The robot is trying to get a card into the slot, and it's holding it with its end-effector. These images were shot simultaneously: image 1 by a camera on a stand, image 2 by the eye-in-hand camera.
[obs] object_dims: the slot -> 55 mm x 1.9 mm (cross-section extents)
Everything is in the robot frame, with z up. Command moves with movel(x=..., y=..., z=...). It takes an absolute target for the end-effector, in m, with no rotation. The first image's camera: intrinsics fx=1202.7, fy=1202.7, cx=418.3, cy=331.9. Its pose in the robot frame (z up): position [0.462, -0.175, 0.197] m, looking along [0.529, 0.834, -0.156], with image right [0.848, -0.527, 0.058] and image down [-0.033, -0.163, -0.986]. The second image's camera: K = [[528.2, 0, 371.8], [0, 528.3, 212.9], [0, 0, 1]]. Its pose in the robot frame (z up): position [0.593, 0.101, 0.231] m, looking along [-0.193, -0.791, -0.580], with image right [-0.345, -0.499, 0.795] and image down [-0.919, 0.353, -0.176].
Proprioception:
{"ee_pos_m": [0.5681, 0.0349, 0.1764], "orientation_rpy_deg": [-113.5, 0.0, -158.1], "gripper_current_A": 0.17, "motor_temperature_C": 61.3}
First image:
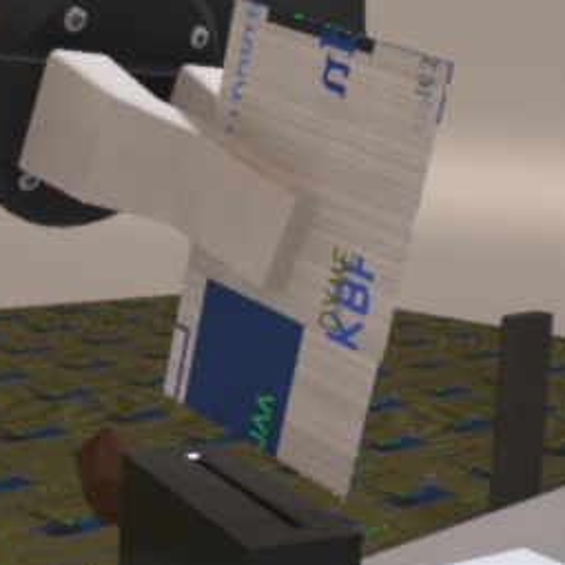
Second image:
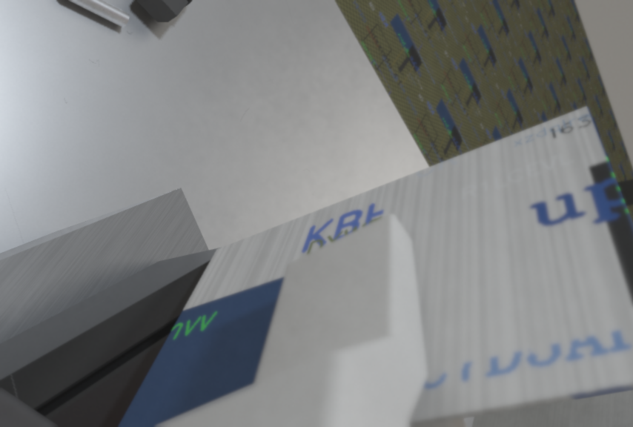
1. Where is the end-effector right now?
[0.5681, 0.0349, 0.1764]
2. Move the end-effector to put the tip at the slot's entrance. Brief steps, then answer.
Now at [0.5681, 0.0349, 0.1764]
Move by [-0.0010, 0.0012, -0.0098]
x: 0.5681 - 0.0010 = 0.5671
y: 0.0349 + 0.0012 = 0.0361
z: 0.1764 - 0.0098 = 0.1666
Answer: movel(x=0.5671, y=0.0361, z=0.1666)
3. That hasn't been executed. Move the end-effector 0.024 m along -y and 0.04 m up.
movel(x=0.5681, y=0.0109, z=0.2164)
